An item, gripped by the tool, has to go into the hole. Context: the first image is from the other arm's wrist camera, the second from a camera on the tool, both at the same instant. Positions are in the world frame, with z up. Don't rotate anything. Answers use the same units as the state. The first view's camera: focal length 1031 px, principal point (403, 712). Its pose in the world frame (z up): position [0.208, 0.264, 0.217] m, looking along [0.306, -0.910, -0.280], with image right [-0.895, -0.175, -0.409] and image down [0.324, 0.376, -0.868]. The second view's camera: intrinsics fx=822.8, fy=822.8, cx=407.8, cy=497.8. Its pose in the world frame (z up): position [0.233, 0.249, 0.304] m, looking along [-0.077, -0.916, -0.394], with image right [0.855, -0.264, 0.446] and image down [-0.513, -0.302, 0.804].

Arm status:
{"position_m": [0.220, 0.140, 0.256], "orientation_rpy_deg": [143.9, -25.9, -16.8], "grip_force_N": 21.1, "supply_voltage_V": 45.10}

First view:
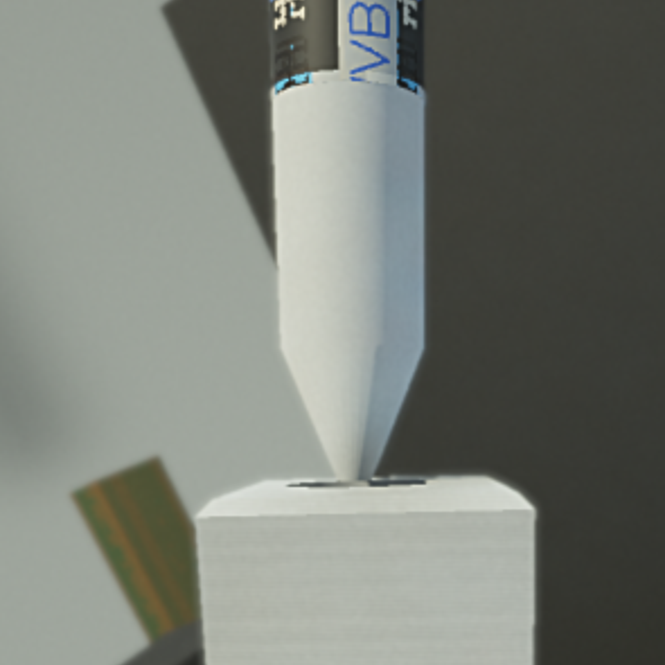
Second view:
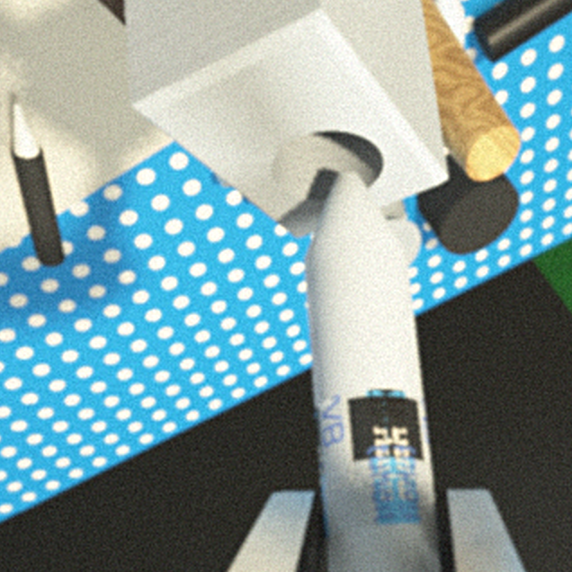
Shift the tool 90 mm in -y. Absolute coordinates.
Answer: [0.220, 0.050, 0.256]
